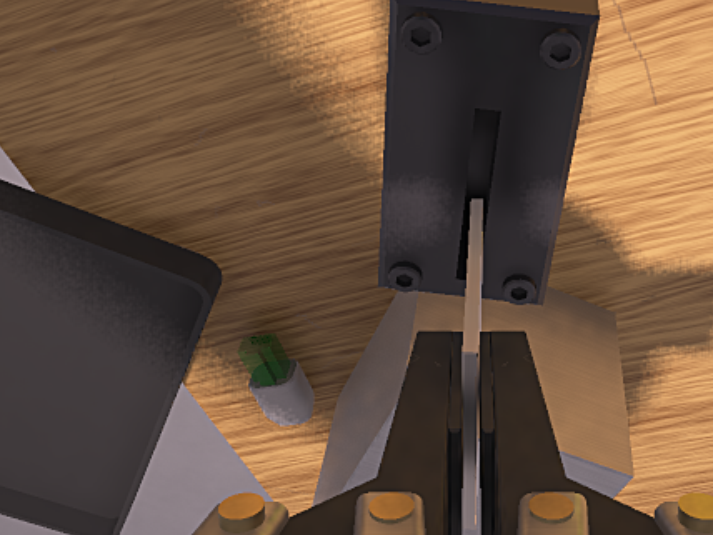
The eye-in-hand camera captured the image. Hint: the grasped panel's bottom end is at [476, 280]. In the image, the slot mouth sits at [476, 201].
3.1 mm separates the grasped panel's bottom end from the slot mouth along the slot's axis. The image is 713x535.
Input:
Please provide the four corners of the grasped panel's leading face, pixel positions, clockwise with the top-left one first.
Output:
[471, 198], [482, 198], [480, 354], [470, 353]
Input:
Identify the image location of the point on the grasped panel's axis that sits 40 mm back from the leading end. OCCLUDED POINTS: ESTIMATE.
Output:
[469, 443]
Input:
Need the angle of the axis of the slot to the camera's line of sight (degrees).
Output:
37°
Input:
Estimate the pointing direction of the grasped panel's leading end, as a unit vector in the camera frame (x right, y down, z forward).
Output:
[0.03, -0.48, 0.87]
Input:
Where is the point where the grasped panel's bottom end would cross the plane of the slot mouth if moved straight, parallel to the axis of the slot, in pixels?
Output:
[477, 269]
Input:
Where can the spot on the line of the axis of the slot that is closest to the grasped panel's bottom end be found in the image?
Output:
[475, 211]
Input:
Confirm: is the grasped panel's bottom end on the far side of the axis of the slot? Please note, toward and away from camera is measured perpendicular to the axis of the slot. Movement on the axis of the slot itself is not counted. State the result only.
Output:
yes
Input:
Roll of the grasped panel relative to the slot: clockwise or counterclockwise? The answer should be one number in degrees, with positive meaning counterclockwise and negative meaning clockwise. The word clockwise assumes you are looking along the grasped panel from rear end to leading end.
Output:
5
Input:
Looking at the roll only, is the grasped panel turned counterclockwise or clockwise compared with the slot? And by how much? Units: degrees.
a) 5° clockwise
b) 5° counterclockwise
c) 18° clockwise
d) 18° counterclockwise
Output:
b
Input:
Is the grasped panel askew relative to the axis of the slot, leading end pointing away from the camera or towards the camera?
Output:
away
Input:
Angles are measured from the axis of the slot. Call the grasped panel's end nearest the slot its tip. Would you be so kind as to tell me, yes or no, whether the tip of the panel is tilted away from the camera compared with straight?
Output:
Yes
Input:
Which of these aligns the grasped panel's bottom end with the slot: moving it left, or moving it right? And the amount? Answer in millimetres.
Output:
left, 1.1 mm
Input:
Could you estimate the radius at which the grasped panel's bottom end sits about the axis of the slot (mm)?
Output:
16.4 mm
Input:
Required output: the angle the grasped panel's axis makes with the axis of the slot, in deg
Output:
6°
